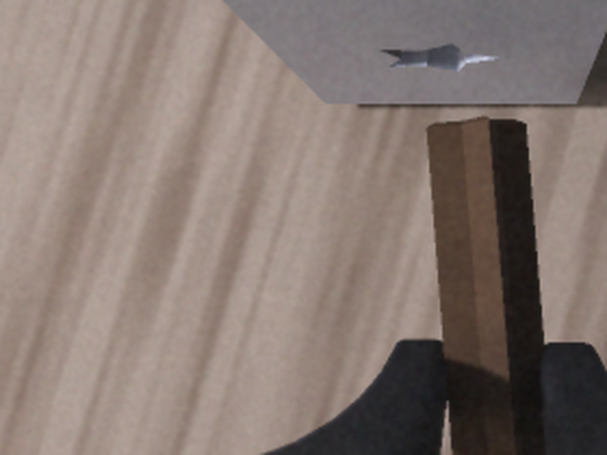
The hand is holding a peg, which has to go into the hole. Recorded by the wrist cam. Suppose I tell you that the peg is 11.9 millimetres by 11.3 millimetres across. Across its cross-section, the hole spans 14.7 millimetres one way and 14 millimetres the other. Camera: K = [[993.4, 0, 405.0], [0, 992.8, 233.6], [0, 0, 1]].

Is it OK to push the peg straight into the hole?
No. Tilt the peg's tail end 5.3° left, pivoting on its tip. Move the peg 4.3 mm left and 3.2 mm away from the camera. Then slide it straight in.

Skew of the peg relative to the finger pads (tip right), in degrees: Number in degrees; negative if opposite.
-5.3
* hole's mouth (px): (435, 58)
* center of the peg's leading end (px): (471, 123)
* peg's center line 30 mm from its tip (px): (492, 384)
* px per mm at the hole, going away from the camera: 1.9
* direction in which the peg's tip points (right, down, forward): [-0.08, -1.00, 0.05]
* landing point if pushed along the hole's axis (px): (472, 52)
